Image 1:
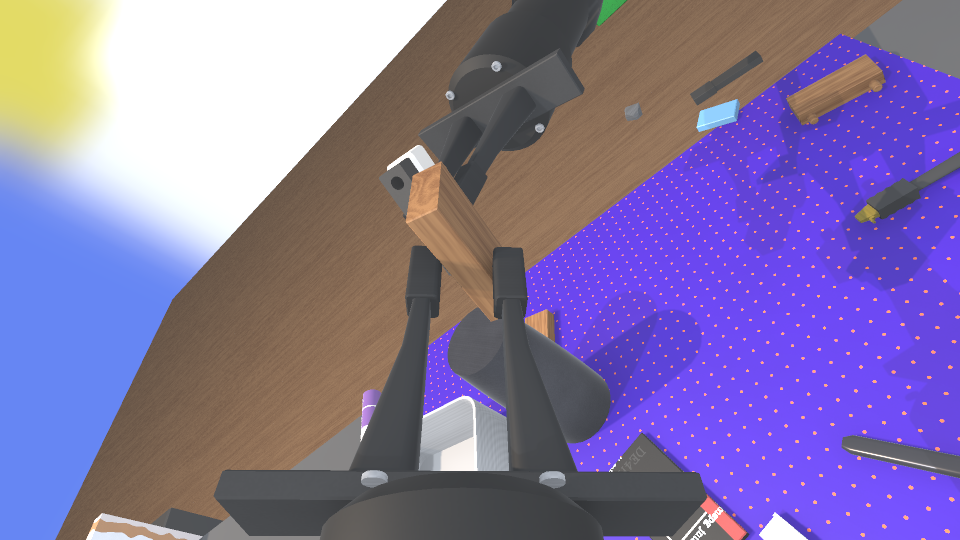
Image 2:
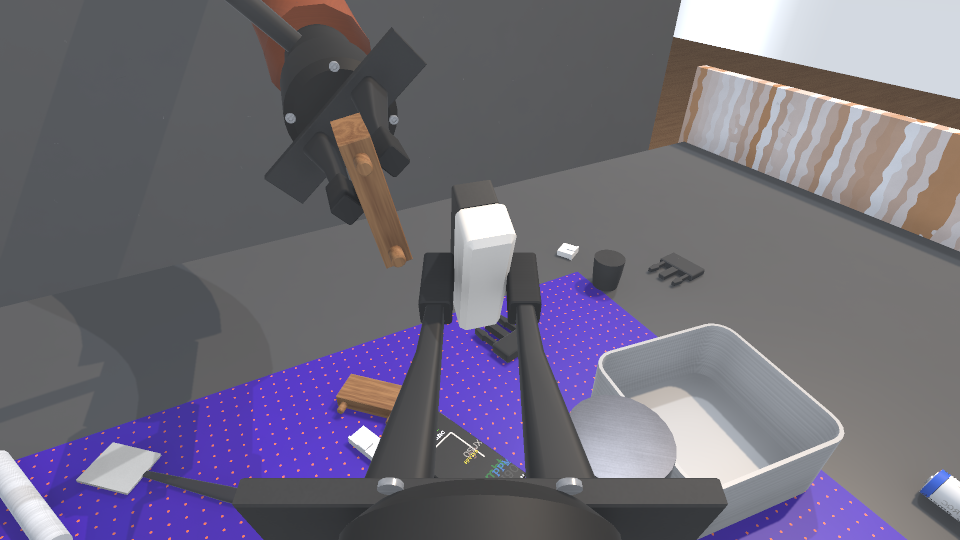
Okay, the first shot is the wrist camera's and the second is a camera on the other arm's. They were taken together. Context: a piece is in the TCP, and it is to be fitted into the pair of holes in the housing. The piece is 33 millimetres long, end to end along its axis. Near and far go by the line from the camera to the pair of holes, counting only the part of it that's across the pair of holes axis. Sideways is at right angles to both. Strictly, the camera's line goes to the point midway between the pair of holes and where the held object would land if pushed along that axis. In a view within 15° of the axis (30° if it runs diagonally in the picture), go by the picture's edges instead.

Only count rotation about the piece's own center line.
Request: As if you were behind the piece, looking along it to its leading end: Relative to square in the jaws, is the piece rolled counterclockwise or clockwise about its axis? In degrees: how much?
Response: counterclockwise, 31 degrees
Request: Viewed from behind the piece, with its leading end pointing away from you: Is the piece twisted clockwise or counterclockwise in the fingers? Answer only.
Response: counterclockwise
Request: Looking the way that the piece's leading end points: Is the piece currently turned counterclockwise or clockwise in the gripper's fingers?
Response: counterclockwise
